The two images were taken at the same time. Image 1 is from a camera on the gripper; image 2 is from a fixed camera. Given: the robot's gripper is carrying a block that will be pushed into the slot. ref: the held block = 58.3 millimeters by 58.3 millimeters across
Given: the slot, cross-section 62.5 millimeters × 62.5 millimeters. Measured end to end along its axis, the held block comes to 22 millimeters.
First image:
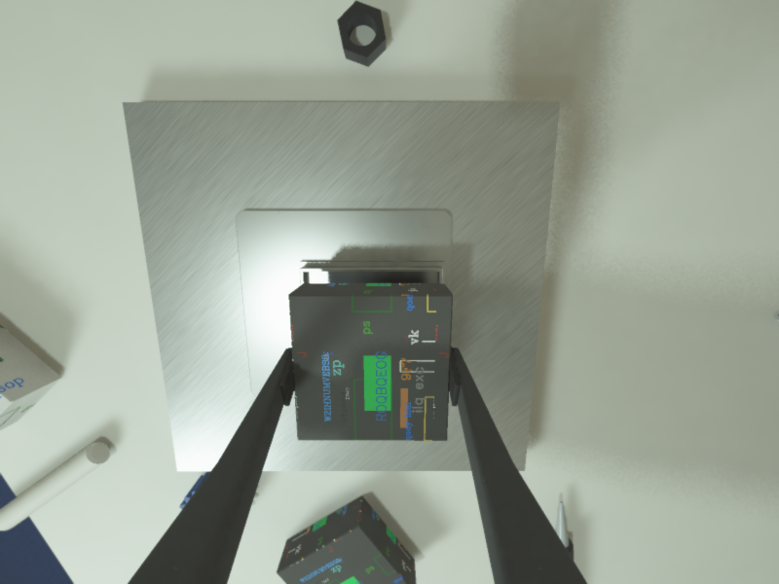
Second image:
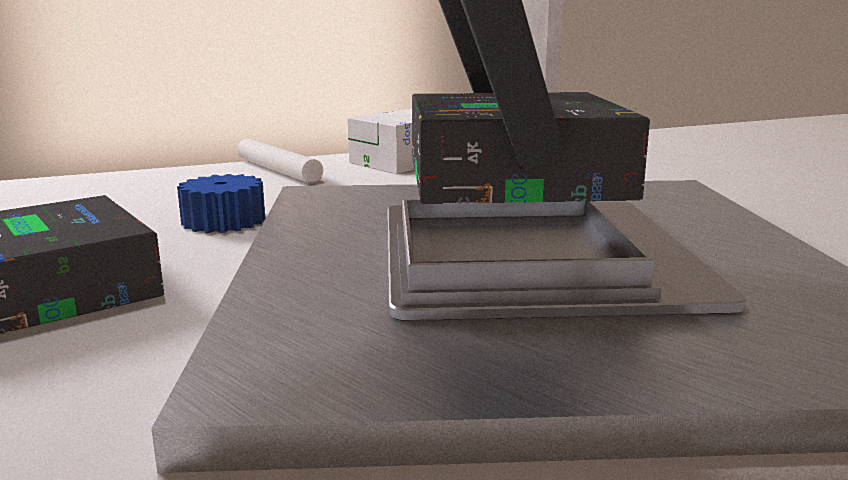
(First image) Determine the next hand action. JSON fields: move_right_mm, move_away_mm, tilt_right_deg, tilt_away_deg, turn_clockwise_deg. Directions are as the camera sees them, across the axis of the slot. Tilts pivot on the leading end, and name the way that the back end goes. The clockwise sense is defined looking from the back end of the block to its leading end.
{"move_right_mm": -1.8, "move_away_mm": 0.0, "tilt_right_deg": 0, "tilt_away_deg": 0, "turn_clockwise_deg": 0}
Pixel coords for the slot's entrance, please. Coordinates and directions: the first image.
x=371, y=336
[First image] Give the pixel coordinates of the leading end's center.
x=374, y=349
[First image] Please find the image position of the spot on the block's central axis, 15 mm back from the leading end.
x=372, y=363
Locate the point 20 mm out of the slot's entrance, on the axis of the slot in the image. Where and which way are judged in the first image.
x=369, y=353
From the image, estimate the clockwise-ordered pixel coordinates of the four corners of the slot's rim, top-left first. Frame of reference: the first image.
x=302, y=271, x=439, y=271, x=435, y=396, x=309, y=396
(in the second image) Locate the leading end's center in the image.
x=513, y=177
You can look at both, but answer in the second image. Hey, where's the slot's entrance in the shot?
x=511, y=225
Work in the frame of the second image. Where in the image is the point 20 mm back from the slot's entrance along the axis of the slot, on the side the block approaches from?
x=513, y=161
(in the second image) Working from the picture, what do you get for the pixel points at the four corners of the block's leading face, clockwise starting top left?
x=414, y=159, x=582, y=157, x=639, y=200, x=422, y=204
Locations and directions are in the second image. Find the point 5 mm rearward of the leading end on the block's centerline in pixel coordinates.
x=513, y=161
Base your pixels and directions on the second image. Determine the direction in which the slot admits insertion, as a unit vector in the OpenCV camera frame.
[0.00, 0.95, 0.30]
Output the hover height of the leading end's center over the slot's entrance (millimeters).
15.4 mm
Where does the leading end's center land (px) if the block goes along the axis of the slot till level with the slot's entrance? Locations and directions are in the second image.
x=511, y=226
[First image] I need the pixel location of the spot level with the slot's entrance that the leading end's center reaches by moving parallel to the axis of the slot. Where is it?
x=375, y=337
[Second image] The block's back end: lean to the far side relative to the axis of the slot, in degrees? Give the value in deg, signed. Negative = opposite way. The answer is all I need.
0
